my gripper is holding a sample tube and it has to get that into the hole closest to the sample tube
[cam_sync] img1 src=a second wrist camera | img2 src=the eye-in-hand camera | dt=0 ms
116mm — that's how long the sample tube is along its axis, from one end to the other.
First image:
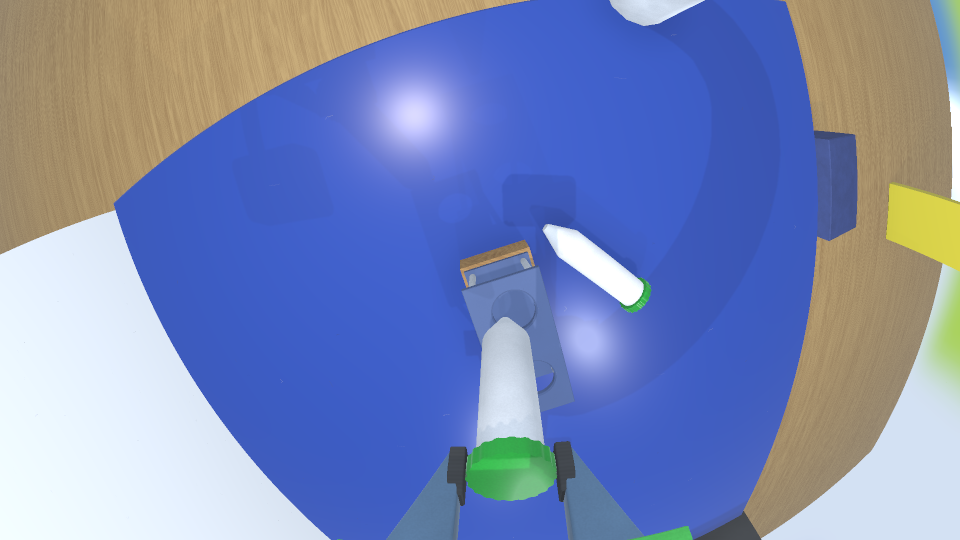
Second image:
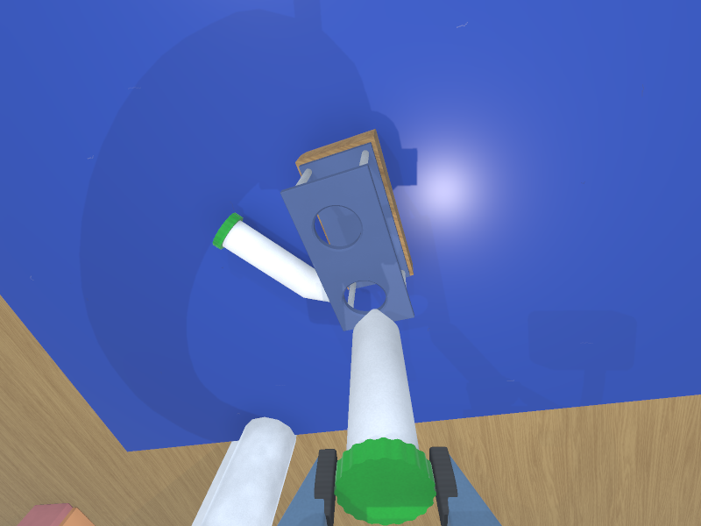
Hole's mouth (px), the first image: [514, 311]
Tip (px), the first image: [505, 321]
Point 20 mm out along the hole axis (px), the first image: [517, 322]
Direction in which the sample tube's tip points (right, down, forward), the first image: [0.04, -0.39, 0.92]
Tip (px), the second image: [374, 313]
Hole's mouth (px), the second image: [364, 299]
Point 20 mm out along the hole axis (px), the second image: [363, 318]
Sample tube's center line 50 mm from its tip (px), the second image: [377, 363]
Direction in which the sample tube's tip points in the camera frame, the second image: [0.04, -0.39, 0.92]
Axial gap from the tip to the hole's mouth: 15.4 mm
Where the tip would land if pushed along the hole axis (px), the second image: [375, 298]
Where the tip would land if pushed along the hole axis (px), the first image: [503, 313]
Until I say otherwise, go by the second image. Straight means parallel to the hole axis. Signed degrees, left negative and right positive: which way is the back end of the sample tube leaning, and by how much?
+2°
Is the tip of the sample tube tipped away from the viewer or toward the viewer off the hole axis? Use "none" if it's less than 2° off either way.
Away
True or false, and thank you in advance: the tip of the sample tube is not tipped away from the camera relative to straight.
False
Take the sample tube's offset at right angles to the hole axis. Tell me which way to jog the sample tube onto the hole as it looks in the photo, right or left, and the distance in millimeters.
Left, 7.5 millimeters
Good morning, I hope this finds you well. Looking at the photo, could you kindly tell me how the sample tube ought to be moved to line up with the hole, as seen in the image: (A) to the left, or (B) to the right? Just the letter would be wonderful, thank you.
A
